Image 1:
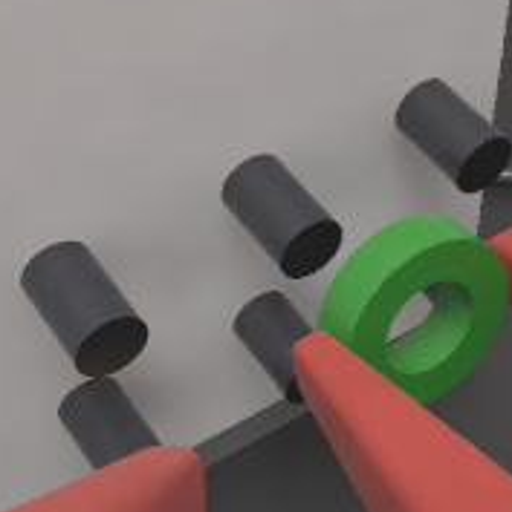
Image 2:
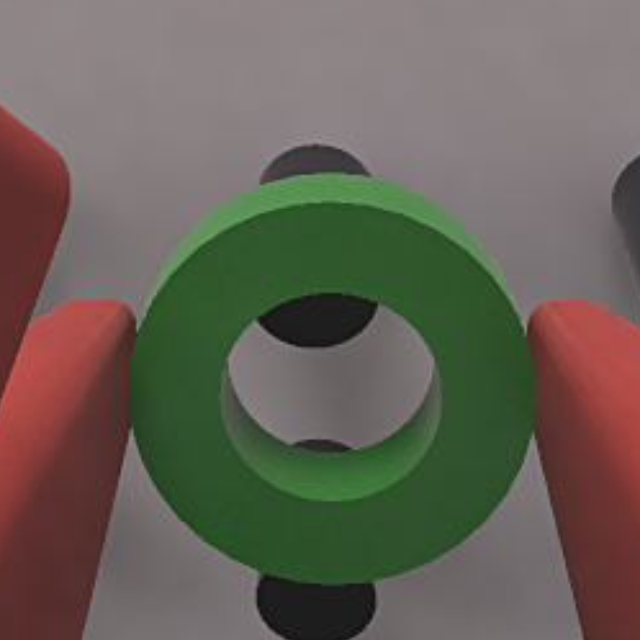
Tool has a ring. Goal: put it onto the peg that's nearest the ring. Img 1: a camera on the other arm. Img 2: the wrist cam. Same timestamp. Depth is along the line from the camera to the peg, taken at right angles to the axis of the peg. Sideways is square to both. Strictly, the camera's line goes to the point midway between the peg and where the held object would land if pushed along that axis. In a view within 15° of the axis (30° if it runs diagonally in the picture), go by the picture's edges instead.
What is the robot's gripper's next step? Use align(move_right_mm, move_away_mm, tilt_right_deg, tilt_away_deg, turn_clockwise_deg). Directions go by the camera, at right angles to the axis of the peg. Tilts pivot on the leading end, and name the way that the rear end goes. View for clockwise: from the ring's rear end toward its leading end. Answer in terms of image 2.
align(-2.0, 8.6, 0, 12, 0)
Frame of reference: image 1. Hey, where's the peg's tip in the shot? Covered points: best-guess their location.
(312, 249)
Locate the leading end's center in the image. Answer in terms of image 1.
(397, 300)
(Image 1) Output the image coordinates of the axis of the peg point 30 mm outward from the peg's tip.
(398, 345)
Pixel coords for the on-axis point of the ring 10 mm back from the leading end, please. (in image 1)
(429, 326)
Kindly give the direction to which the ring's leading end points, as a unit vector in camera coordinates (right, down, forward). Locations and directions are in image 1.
[-0.59, -0.48, 0.65]
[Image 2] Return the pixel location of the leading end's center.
(330, 356)
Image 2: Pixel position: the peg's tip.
(313, 291)
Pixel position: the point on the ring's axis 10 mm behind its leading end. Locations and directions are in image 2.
(330, 397)
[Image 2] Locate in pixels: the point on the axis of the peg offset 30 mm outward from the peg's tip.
(308, 452)
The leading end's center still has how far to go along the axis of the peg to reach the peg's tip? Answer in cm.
2.62 cm
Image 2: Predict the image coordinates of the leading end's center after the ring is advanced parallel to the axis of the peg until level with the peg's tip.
(331, 226)
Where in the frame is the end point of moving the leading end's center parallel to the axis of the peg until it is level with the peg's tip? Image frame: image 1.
(321, 217)
